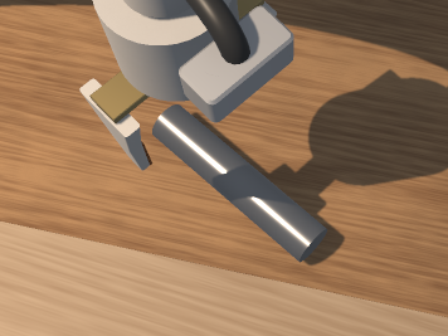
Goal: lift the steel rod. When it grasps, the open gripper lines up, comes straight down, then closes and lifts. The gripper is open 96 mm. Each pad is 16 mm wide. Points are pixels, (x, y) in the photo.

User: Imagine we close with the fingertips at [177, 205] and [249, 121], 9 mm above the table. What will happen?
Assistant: It swings in the fingers, since they grip too far from its center of mass.
